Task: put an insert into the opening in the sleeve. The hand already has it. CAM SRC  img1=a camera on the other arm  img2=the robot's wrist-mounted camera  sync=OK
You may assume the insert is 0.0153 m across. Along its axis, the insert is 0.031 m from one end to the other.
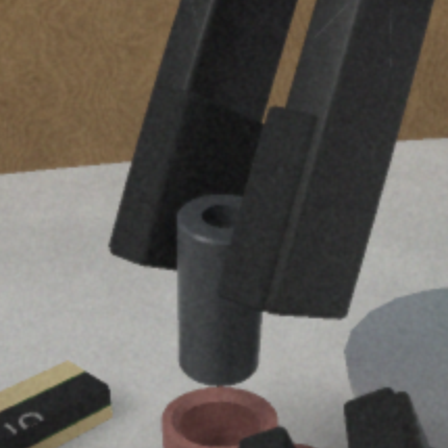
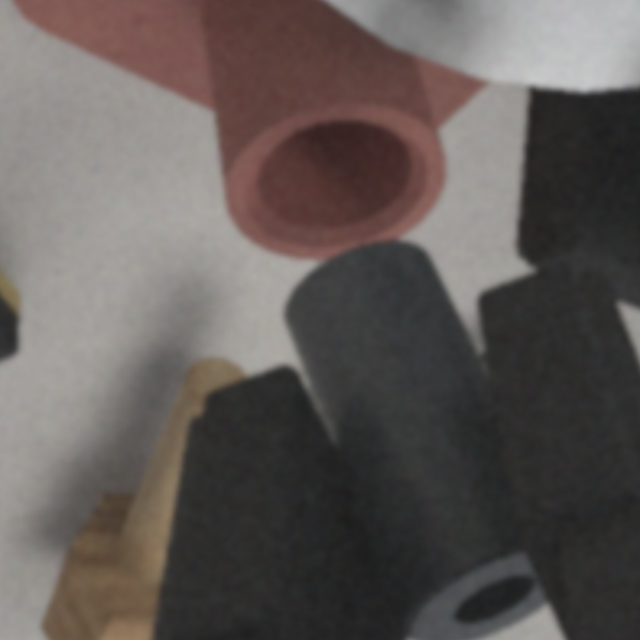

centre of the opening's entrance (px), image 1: [219, 418]
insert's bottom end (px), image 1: [218, 358]
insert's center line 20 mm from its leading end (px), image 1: [221, 271]
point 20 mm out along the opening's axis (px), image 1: [218, 328]
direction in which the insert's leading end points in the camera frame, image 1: [-0.08, 0.84, 0.54]
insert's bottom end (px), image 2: [359, 292]
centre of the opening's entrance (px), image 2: [337, 186]
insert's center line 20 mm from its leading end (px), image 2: [441, 478]
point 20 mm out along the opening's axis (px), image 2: [370, 346]
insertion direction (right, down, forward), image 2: [-0.16, -0.63, 0.76]
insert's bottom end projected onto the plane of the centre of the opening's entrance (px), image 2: [337, 186]
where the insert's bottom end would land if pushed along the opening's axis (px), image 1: [219, 418]
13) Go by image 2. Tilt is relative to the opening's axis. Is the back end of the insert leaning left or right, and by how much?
Right, 10°
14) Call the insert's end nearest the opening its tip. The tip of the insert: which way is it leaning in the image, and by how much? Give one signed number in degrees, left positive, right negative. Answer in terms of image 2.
10°
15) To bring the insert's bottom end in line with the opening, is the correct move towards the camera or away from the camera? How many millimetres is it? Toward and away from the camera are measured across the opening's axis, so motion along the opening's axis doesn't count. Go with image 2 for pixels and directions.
0.0 mm
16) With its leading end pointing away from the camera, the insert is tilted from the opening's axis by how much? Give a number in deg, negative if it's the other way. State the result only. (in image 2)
-6
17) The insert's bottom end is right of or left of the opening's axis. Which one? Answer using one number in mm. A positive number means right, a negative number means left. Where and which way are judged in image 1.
0.0
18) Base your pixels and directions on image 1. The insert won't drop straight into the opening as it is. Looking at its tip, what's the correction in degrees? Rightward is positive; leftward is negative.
+2°
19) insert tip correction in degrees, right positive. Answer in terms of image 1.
2
